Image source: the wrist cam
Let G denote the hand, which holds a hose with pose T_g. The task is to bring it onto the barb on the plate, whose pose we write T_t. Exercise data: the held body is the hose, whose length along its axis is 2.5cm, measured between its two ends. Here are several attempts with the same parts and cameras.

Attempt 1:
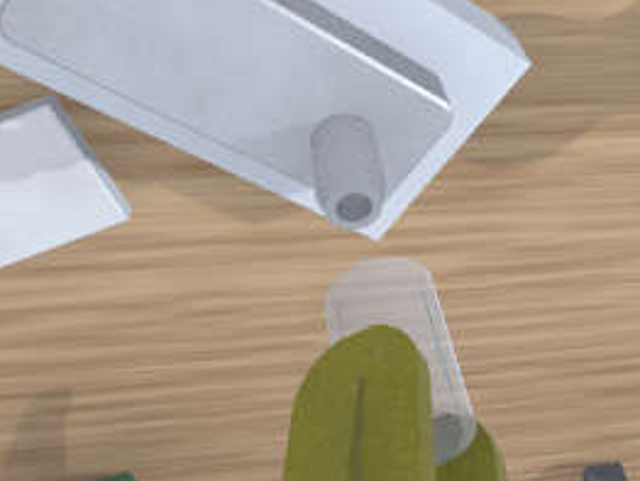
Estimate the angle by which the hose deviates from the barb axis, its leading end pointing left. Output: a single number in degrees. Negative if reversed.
+2
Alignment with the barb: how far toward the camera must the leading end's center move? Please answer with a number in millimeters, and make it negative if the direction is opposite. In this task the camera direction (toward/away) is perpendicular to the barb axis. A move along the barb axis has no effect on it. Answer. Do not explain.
-1
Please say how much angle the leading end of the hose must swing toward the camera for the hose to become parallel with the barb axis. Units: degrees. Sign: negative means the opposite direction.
-5

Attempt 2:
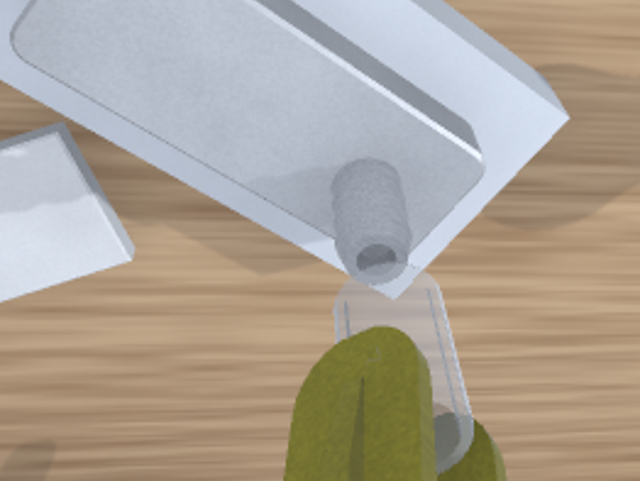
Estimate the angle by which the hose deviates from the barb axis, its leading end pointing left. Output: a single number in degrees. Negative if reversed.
+1
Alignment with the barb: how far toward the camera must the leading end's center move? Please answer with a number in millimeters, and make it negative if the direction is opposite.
+2
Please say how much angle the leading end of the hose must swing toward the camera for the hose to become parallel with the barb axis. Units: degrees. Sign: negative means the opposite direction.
0

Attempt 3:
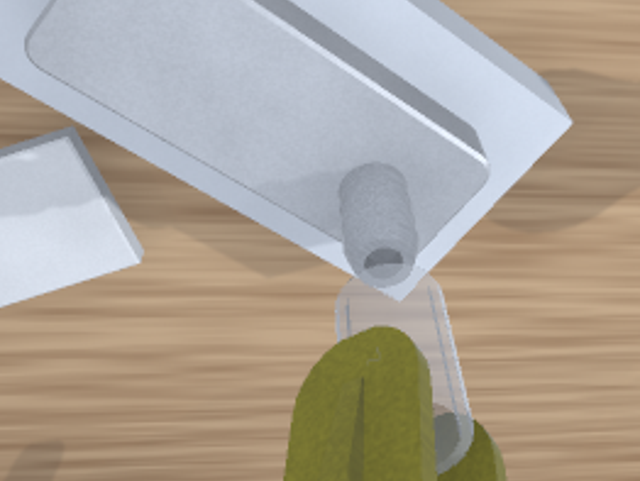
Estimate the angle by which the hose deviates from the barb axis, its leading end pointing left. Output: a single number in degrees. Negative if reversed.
0
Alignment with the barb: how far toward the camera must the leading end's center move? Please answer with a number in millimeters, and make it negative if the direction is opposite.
0
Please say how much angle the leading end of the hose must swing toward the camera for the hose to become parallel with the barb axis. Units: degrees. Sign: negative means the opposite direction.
0

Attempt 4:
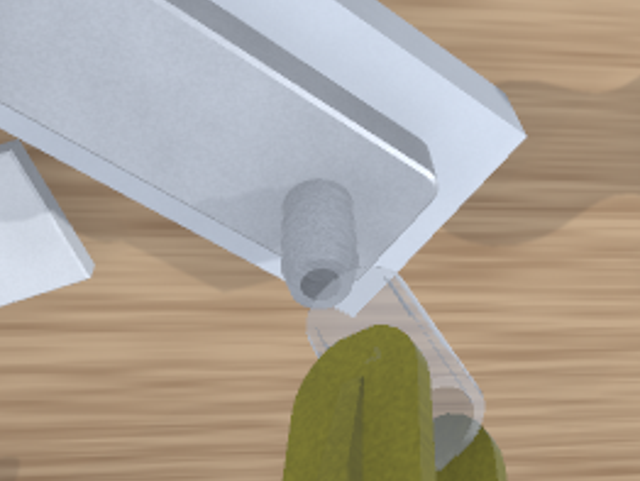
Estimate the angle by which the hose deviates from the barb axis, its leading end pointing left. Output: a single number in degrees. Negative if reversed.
+18
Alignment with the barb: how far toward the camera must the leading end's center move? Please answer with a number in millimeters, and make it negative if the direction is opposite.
0
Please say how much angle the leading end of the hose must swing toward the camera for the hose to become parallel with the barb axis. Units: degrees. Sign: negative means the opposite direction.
+2

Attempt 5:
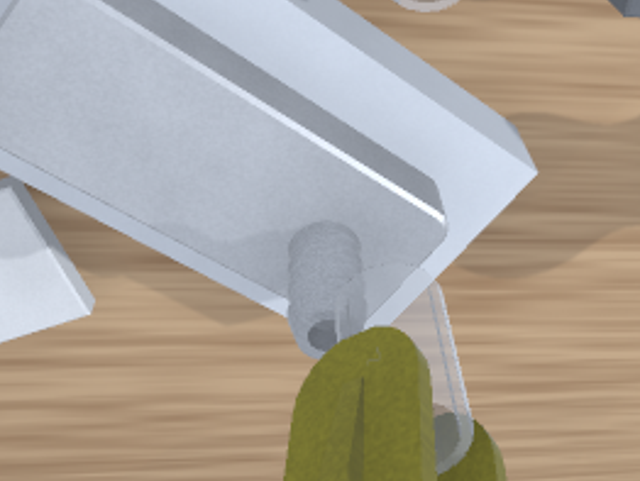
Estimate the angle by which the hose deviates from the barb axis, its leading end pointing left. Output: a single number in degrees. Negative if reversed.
0
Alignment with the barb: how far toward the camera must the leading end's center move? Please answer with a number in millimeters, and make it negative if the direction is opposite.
-5
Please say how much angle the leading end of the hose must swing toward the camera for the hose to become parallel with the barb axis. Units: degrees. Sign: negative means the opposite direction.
0

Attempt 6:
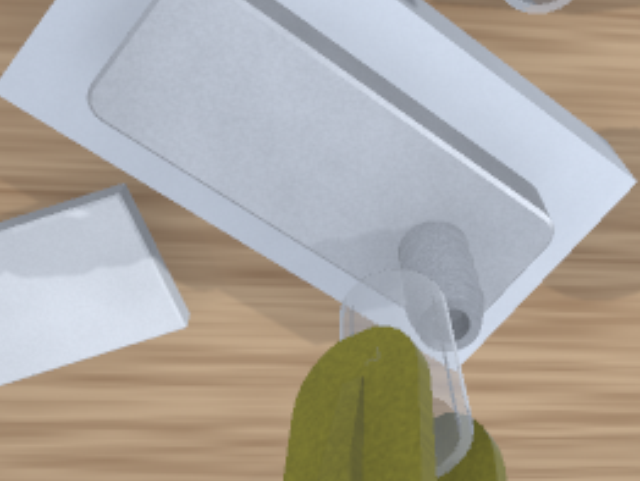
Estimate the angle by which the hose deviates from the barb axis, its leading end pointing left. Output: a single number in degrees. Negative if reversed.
0
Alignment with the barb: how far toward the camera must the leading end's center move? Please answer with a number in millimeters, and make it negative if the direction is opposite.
-5
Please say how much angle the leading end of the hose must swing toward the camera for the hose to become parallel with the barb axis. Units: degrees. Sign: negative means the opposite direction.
0

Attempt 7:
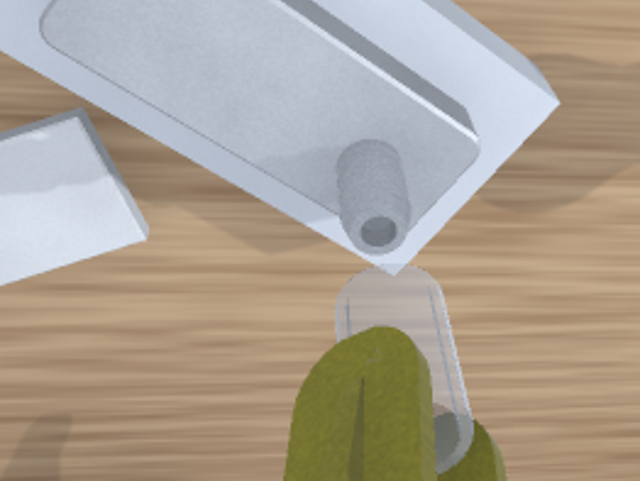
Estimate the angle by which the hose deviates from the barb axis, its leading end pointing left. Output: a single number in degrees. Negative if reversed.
0
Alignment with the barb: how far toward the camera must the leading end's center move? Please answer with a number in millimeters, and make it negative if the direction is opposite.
0
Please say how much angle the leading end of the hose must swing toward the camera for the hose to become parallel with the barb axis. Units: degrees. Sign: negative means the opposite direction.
0

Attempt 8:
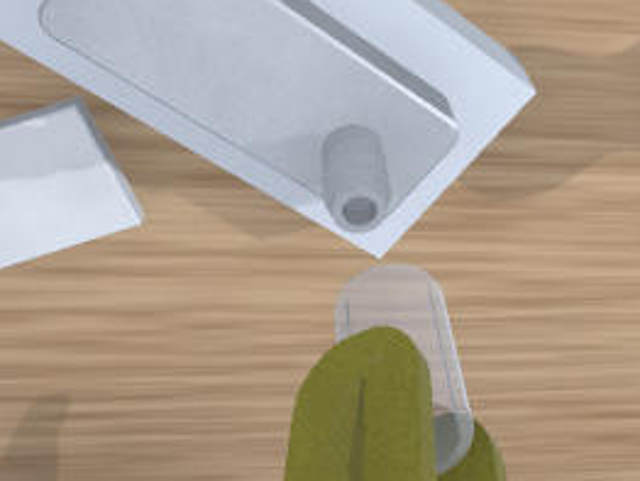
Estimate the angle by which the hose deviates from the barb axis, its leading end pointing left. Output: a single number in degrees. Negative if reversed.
0
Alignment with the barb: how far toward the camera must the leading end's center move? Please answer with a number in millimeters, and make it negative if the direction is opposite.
-1
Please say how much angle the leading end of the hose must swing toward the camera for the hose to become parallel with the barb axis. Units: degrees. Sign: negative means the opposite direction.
0
